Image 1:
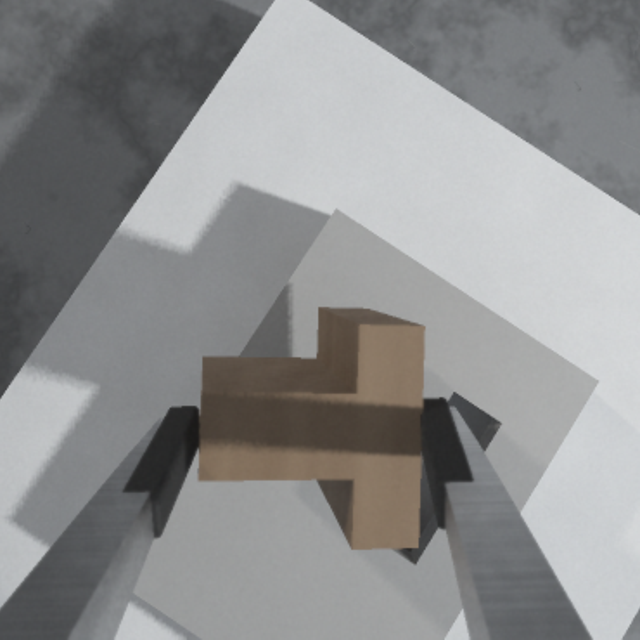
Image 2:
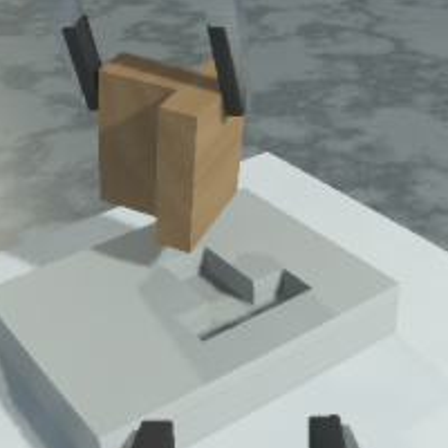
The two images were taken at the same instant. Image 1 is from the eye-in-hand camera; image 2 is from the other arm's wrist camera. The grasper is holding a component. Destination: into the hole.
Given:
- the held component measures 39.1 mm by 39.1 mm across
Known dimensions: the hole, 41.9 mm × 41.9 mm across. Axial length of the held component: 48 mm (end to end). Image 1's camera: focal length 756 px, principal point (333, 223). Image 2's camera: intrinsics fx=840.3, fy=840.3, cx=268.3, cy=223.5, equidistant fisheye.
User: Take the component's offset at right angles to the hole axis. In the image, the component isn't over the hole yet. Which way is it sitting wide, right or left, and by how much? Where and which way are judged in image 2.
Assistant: Left, 17.0 mm
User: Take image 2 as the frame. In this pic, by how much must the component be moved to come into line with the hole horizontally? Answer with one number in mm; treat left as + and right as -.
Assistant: -17.0 mm
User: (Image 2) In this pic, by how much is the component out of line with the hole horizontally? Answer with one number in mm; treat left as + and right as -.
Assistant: +17.0 mm
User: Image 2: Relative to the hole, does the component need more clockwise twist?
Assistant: Yes.
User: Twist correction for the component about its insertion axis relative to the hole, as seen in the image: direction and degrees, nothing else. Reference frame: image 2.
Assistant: clockwise 31°
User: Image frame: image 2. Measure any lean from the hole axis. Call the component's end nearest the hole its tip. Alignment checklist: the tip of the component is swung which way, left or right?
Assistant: left
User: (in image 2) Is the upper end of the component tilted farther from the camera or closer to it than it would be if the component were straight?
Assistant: closer
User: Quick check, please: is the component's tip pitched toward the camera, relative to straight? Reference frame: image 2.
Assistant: No
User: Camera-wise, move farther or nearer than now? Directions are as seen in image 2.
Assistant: Nearer
